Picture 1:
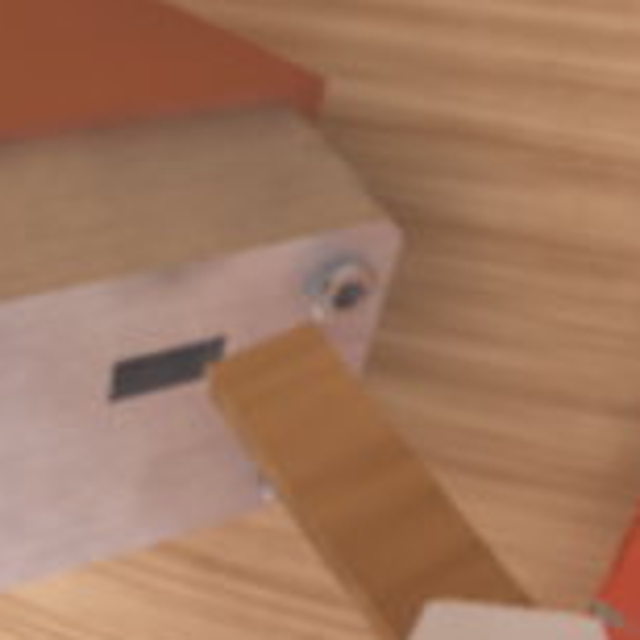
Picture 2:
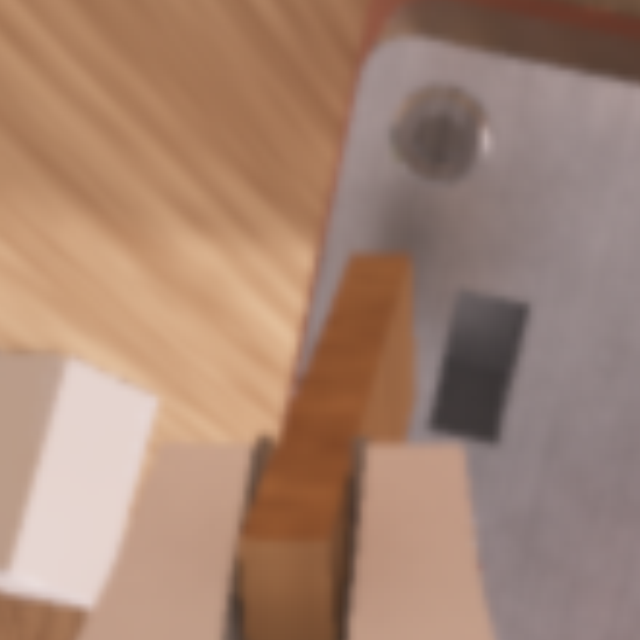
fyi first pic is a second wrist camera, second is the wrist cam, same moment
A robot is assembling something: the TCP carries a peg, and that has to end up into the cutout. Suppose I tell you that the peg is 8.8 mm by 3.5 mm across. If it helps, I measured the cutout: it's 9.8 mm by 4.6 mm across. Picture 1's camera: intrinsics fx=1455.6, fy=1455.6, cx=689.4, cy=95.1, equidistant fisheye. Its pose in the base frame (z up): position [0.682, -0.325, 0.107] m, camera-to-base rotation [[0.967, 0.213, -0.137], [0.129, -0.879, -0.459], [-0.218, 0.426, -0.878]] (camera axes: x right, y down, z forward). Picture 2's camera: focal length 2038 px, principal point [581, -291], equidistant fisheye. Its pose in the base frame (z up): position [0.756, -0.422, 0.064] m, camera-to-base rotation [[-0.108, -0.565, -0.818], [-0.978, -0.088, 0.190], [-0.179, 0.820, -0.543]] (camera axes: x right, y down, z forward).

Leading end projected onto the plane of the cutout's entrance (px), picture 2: [393, 292]
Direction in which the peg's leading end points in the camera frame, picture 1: [-0.64, -0.58, 0.51]
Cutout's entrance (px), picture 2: [478, 367]
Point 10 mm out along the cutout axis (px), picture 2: [470, 424]
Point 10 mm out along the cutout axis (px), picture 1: [229, 463]
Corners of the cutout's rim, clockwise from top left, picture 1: [113, 362], [227, 334], [218, 375], [107, 404]
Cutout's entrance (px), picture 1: [167, 369]

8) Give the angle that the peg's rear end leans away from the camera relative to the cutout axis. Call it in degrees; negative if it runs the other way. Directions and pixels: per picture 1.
0

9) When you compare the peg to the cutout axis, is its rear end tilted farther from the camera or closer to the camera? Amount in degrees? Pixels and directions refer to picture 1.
0°
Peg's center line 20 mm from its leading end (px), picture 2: [347, 446]
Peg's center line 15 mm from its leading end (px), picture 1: [369, 508]

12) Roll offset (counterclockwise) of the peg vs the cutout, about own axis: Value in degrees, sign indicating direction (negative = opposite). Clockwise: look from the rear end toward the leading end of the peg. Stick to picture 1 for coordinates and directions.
14

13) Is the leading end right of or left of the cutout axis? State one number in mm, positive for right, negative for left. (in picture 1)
6.3

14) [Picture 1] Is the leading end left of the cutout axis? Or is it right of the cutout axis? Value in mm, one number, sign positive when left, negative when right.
-6.3
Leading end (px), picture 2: [384, 323]
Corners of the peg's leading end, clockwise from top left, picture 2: [350, 253], [411, 252], [416, 392], [357, 392]
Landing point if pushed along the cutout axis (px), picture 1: [221, 301]
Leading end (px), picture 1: [260, 357]

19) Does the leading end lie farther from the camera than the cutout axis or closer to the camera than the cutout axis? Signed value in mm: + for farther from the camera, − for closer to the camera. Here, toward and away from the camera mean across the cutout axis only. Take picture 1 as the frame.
-3.4

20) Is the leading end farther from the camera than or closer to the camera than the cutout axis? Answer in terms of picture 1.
Closer
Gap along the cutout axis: 6.2 mm

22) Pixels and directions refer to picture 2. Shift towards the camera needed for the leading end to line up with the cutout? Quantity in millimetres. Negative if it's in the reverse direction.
-3.7
